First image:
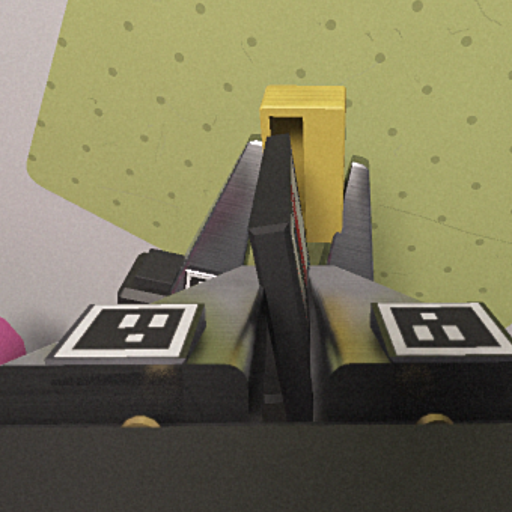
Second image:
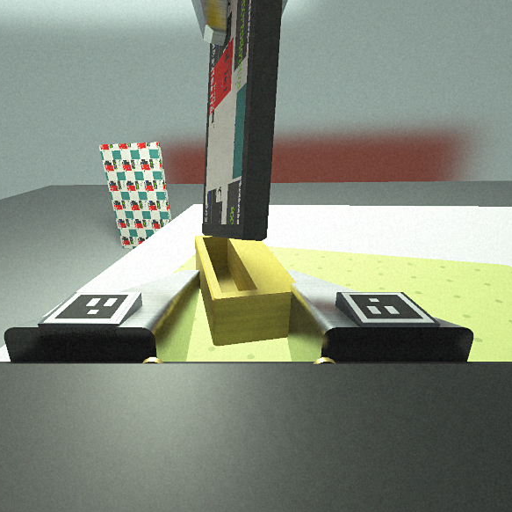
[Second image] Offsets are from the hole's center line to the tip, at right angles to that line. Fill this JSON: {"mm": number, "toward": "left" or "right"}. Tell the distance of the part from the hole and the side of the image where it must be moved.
{"mm": 1.3, "toward": "left"}

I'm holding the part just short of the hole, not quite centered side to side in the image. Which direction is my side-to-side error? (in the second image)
Rightward.

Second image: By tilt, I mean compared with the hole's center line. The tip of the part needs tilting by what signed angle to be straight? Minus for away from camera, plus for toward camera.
-18°

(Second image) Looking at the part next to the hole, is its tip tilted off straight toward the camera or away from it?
Its tip is tilted off toward the camera.

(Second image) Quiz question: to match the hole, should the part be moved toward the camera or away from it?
Away from it

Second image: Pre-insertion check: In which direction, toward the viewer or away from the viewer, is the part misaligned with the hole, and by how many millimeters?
Toward the viewer, 2.3 mm

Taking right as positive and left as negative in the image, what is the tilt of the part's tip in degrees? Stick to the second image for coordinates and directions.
-3°

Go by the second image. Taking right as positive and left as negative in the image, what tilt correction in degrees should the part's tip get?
3°
